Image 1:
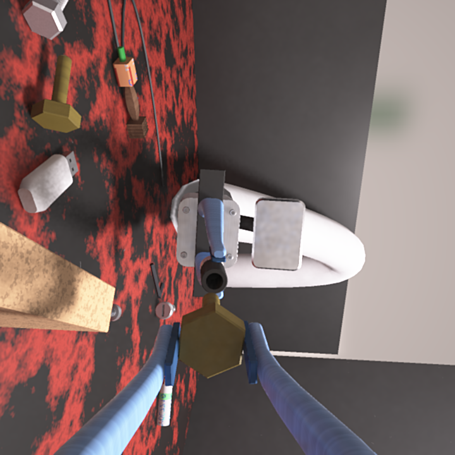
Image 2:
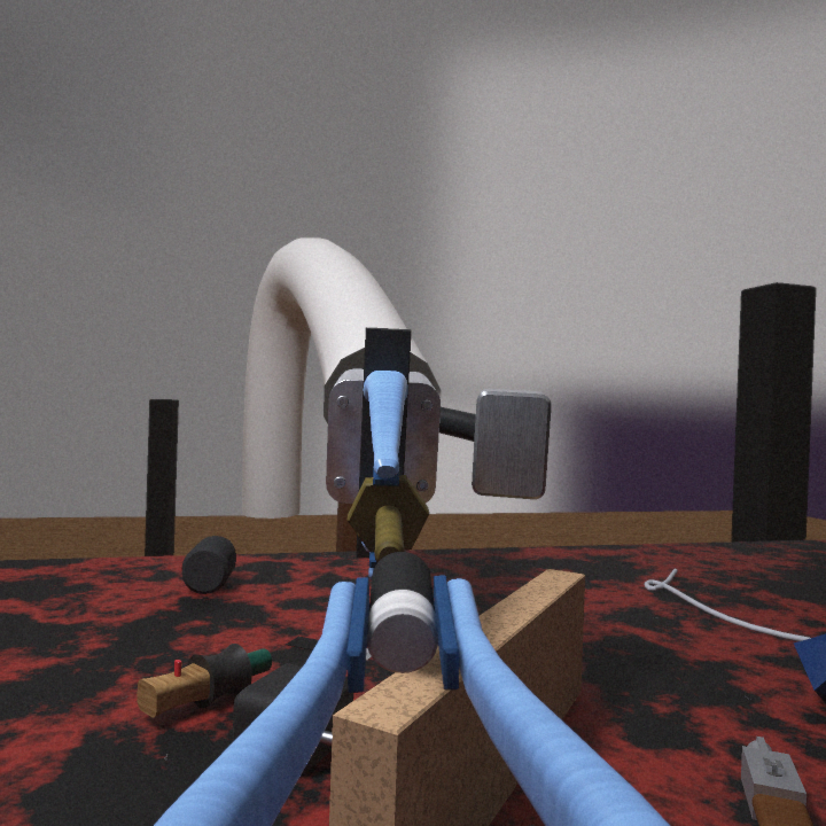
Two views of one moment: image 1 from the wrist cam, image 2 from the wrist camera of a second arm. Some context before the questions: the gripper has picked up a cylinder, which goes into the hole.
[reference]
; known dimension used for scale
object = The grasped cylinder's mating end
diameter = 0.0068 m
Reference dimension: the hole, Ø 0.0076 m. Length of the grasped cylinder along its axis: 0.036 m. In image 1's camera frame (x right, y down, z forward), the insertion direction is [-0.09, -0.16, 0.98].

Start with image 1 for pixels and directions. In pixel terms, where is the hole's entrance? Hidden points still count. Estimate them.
(214, 281)

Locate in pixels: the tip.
(210, 299)

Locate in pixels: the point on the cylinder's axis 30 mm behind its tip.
(211, 335)

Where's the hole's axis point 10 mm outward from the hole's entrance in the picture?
(216, 288)

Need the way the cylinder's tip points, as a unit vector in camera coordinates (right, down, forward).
[-0.05, -0.18, 0.98]

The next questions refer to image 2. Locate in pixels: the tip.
(389, 556)

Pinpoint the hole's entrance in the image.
(401, 578)

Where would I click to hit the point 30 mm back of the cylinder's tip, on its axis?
(388, 516)

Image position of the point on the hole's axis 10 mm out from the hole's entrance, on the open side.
(400, 558)

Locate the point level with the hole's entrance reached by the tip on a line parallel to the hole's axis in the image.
(389, 589)

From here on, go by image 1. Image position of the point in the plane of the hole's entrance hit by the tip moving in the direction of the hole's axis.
(209, 286)

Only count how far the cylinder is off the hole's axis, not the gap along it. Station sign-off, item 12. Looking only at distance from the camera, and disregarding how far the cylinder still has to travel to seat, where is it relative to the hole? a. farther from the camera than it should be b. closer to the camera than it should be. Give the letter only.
a

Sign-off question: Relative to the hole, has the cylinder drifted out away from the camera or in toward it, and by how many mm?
Out away from the camera, 2 mm

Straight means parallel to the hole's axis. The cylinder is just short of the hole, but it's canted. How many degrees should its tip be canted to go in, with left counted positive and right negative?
+3°

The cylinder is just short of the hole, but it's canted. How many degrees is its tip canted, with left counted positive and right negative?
-3°

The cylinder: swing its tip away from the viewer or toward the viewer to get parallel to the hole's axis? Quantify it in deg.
Away, 1 deg

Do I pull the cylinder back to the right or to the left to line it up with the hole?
right

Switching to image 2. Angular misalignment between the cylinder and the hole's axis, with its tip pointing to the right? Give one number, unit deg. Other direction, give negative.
+1
